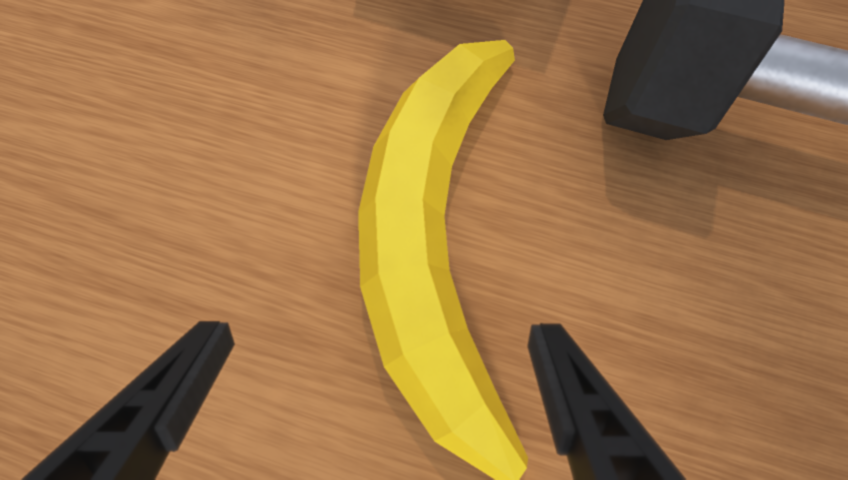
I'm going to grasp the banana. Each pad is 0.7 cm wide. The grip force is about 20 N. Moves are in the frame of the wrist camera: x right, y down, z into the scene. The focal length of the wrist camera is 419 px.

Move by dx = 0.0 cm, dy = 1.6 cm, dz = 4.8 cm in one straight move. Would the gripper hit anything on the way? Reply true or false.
false
